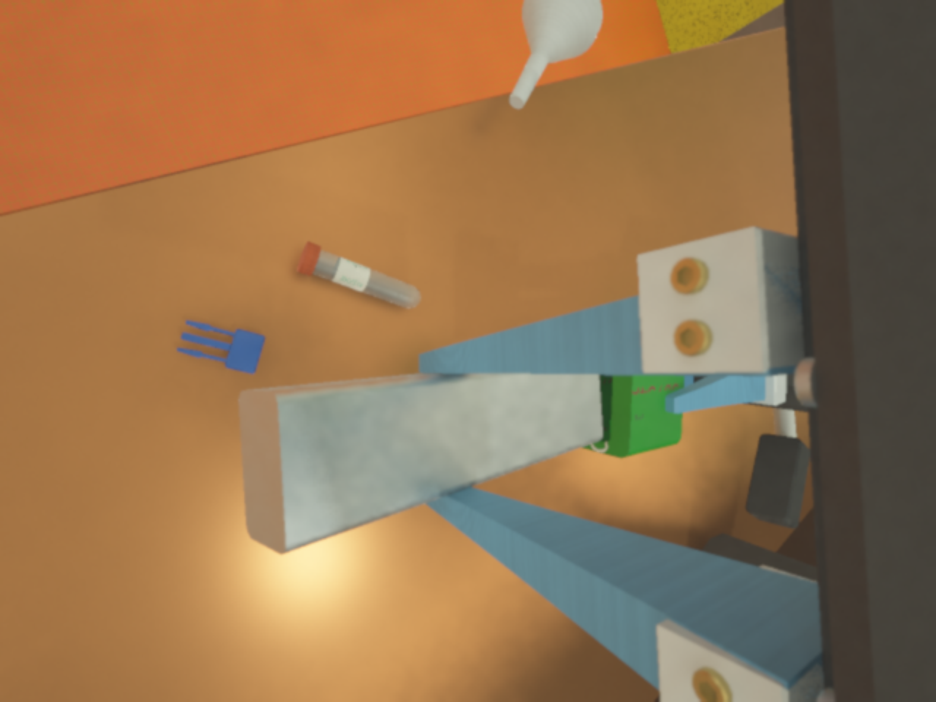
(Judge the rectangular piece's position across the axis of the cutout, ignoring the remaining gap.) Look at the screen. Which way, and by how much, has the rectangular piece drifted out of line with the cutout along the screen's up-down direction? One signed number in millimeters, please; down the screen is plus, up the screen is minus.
-3.1 mm
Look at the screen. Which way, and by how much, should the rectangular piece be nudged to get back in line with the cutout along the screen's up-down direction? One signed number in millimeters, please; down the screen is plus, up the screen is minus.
+3.1 mm
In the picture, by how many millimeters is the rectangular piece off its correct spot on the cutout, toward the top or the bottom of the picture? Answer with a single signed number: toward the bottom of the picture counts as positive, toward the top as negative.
-3.1 mm
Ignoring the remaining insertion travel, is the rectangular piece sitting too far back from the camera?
No.
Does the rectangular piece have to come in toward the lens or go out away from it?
out
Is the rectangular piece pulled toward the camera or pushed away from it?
pulled
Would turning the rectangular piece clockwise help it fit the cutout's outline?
Yes.
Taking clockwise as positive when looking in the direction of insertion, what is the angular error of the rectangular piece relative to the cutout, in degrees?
-6°
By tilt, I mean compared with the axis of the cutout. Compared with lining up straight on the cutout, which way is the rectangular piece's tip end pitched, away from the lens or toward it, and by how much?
Away from the lens, 8°
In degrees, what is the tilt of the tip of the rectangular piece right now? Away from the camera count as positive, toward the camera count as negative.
+8°
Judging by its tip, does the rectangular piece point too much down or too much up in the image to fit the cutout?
up
